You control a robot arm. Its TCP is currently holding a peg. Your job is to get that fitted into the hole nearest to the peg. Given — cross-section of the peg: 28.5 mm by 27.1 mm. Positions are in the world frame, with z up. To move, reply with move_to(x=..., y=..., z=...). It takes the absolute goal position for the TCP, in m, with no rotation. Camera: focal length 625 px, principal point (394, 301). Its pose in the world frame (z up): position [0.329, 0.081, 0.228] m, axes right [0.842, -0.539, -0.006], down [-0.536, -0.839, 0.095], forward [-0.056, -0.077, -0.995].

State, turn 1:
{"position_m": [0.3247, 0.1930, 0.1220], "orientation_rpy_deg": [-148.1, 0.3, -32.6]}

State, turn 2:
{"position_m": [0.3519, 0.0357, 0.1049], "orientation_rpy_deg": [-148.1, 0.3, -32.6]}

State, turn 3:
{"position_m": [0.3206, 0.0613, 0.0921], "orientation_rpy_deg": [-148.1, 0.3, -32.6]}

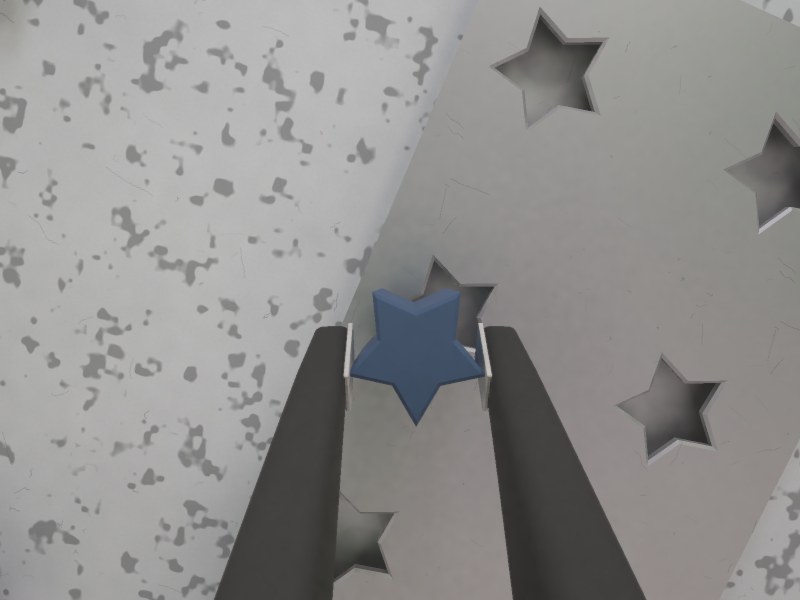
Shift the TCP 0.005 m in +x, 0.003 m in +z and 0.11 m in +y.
move_to(x=0.3256, y=0.1713, z=0.0951)
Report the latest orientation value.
[-148.1, 0.3, -32.6]
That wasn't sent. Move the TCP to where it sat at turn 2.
move_to(x=0.3519, y=0.0357, z=0.1049)
